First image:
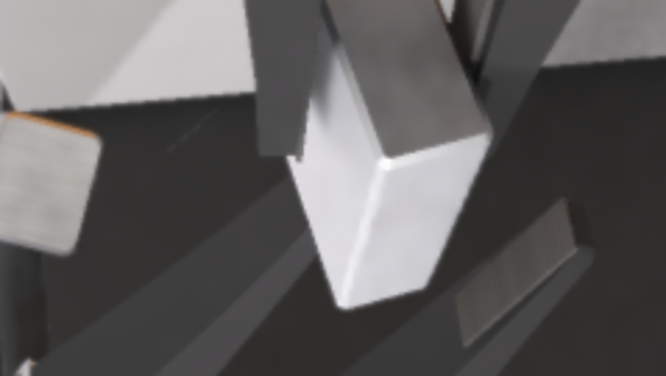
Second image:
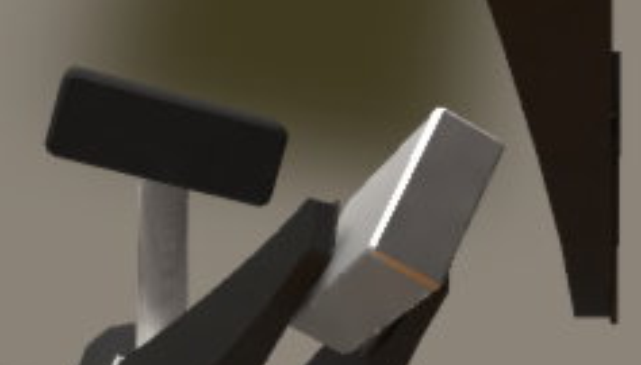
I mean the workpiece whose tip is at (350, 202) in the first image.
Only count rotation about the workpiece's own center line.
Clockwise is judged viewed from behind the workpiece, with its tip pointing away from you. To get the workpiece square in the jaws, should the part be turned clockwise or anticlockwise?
Clockwise
